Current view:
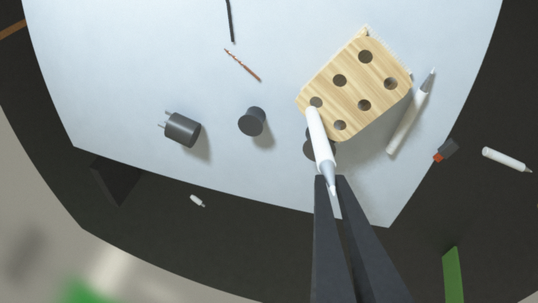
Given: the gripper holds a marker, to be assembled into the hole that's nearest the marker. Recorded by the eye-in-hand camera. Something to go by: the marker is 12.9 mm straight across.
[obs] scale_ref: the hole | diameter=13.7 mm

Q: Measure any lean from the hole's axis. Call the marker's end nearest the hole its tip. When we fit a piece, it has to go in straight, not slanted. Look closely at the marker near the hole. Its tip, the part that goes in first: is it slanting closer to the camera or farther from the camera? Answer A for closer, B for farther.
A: B
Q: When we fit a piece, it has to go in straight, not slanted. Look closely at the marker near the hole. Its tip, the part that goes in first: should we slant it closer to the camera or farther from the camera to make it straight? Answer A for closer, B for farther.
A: A
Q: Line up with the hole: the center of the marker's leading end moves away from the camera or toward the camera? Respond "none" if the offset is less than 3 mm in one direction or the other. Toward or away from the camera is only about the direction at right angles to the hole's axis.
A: Toward
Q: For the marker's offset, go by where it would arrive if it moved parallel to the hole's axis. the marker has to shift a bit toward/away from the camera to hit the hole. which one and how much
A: toward, 7 mm
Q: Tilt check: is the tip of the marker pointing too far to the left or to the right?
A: left
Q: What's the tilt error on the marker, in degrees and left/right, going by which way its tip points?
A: 16° left
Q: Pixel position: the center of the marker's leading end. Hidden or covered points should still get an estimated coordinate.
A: (311, 111)
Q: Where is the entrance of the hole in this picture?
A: (316, 102)
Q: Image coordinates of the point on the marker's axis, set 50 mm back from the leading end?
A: (318, 135)
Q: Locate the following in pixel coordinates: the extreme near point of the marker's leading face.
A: (313, 106)
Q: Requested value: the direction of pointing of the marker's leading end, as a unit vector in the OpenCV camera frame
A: [0.03, -0.52, 0.85]
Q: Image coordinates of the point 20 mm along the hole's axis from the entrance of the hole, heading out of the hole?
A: (311, 111)
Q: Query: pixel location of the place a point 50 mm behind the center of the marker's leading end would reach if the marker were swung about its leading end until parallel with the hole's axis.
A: (298, 138)
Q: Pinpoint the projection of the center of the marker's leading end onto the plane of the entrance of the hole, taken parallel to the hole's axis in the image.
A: (313, 107)
